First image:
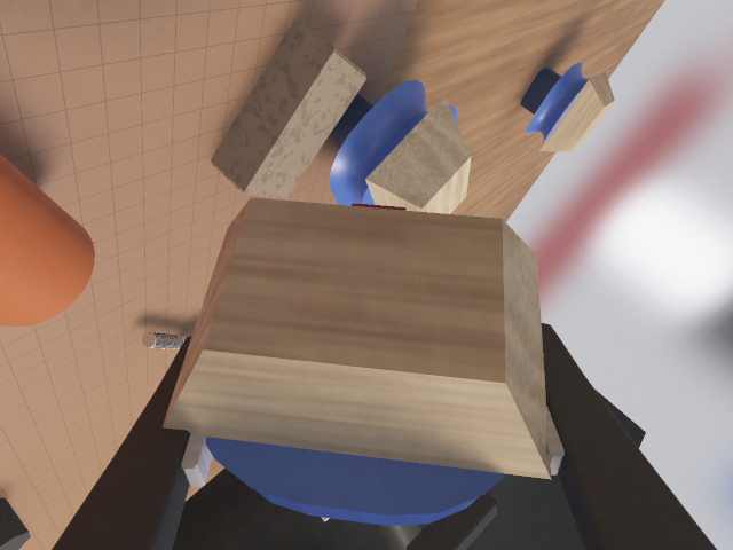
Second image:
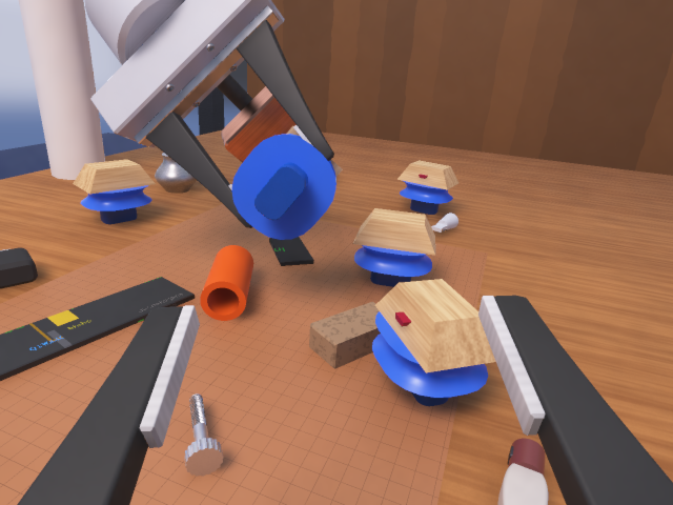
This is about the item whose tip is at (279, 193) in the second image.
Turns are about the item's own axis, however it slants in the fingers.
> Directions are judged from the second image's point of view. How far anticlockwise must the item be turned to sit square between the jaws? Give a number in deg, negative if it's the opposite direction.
-9
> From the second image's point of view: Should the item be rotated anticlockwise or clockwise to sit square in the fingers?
clockwise
